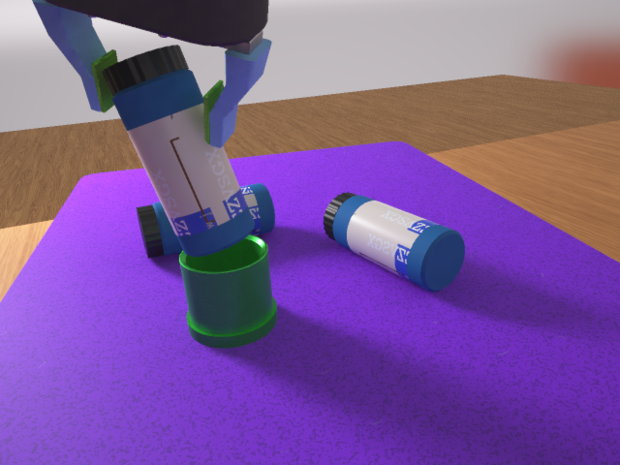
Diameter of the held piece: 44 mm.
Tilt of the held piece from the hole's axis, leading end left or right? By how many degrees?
15.1° right
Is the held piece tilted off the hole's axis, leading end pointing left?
no
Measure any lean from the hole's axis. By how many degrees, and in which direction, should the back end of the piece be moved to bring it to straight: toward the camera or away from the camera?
8.7°, toward the camera
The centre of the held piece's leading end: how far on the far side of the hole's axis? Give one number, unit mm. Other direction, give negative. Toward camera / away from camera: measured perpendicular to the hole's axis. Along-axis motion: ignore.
-0.1
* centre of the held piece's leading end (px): [221, 240]
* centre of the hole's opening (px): [224, 251]
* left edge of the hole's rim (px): [185, 256]
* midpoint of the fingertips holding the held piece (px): [163, 119]
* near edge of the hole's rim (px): [226, 268]
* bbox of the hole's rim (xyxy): [185, 235, 262, 269]
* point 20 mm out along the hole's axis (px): [219, 220]
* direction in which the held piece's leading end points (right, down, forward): [0.33, 0.89, 0.32]
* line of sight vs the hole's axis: 64.2°
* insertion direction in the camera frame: [0.05, 0.91, 0.42]
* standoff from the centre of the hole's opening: 7.5 mm
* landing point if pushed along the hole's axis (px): [222, 251]
